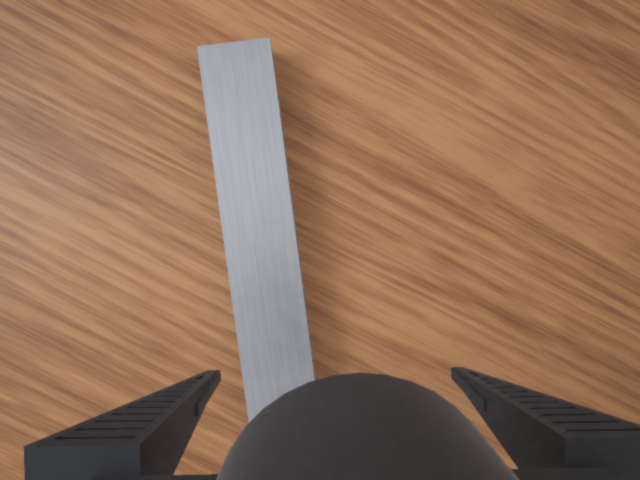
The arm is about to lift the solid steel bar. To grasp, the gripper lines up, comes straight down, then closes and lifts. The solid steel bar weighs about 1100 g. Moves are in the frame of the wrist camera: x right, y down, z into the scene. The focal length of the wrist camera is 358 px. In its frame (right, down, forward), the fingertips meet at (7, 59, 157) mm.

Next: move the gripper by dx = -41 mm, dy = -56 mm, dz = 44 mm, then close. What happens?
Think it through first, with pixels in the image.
Open fingertips: (169, 246) and (349, 245)
Their height above the table: 10 mm
Way in: clear.
The fingers overlap it by 6 mm from their tips.
Width at the pads: 39 mm
Once gripped, the pads press on it about 5° from head-on.
Weight: about 1100 g
Center of mass: (263, 249), 3 mm horizontally from the middle of where it's gripped
The pads can hold that.
Answer: It's held firmly, and lifts cleanly.

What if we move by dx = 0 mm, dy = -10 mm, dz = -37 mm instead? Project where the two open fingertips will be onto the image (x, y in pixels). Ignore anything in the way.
(189, 389) and (491, 385)

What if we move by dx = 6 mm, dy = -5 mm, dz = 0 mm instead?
(235, 363) and (464, 360)
